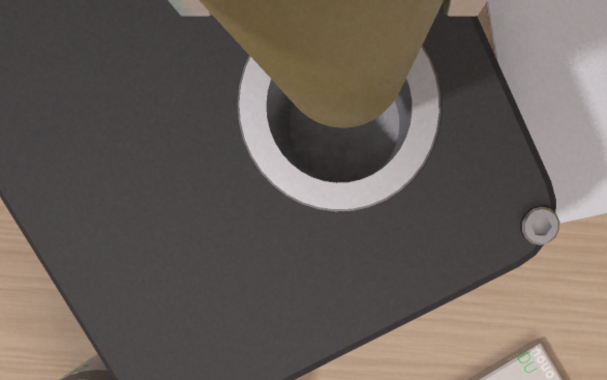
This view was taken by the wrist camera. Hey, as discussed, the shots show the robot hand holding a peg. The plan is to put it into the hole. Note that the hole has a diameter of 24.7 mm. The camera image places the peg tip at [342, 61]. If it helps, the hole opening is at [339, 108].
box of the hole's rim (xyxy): [266, 30, 411, 182]
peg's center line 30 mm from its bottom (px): [335, 13]
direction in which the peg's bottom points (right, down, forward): [0.00, -0.20, 0.98]
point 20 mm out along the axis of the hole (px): [334, 94]
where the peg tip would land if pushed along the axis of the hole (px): [344, 71]
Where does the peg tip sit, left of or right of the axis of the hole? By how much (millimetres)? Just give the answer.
right, 0.9 mm
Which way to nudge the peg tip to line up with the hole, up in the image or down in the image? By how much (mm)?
down, 6.0 mm
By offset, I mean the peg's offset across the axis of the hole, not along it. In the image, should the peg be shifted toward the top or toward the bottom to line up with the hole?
Toward the bottom
